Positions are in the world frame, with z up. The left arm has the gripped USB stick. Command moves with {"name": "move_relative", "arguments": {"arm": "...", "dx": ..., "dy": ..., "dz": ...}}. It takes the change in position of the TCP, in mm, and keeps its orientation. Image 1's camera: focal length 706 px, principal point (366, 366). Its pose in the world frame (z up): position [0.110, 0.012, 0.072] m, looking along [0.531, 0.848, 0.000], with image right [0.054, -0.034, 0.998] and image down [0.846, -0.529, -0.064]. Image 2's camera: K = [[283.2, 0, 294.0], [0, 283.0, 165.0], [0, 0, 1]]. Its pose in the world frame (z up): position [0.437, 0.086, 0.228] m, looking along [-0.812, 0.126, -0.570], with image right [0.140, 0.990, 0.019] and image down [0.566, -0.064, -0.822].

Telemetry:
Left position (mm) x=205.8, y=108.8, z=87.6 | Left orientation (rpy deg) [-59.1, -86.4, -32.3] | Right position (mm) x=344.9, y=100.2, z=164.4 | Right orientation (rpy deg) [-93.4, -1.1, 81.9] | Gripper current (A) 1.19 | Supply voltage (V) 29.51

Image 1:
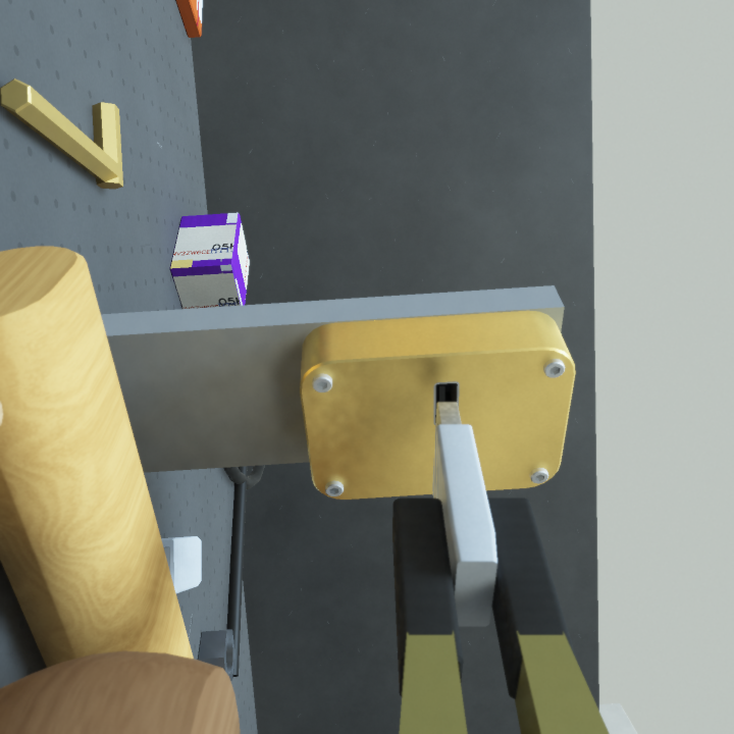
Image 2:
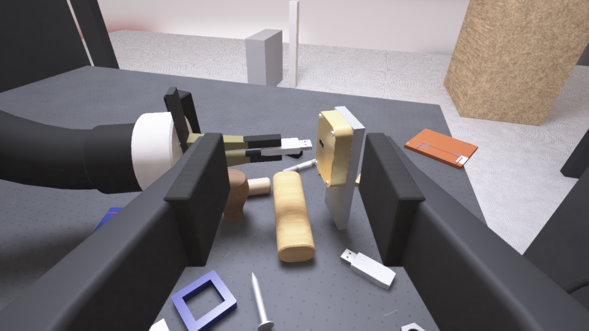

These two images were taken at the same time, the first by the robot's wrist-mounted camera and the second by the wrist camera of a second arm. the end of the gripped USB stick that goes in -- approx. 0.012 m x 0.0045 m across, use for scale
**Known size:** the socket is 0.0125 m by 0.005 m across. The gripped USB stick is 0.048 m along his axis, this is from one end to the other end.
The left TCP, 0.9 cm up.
{"name": "move_relative", "arguments": {"arm": "left", "dx": 0.0, "dy": 0.0, "dz": 9.0}}
